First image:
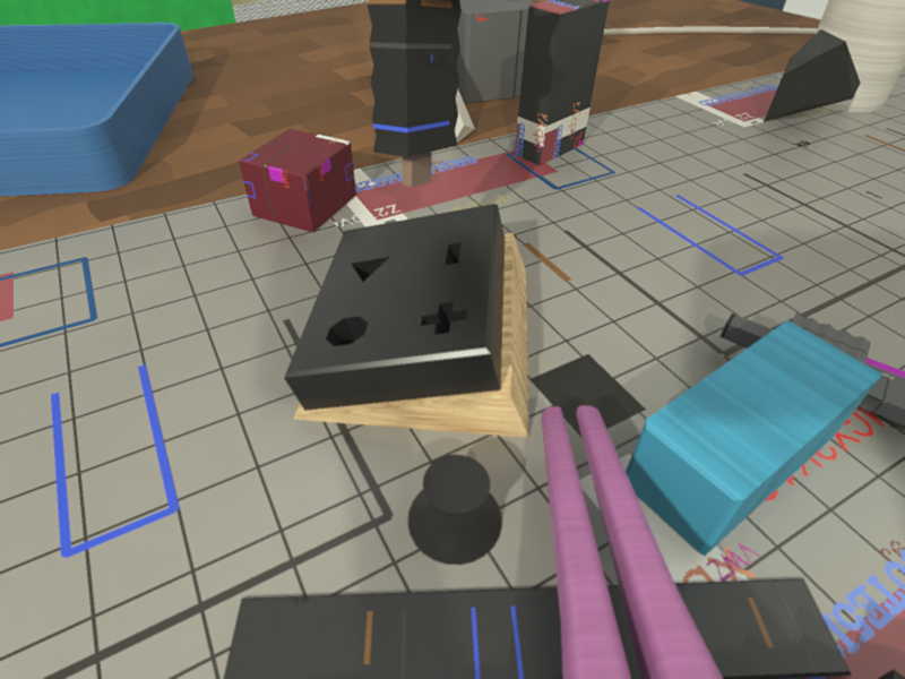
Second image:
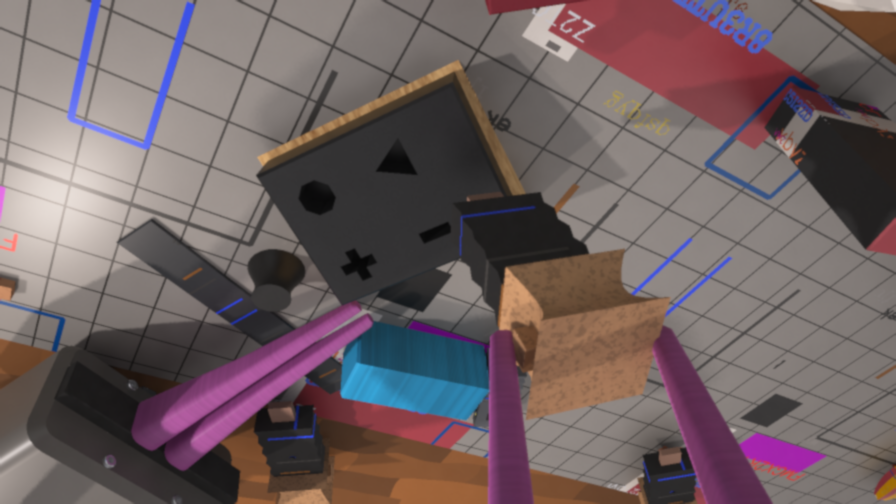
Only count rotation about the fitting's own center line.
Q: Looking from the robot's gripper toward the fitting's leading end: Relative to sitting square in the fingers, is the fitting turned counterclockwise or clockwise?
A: Clockwise
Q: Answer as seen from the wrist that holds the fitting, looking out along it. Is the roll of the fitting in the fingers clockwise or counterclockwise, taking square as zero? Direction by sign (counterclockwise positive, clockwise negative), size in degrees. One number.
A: -4.8
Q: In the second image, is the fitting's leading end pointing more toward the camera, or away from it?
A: Away
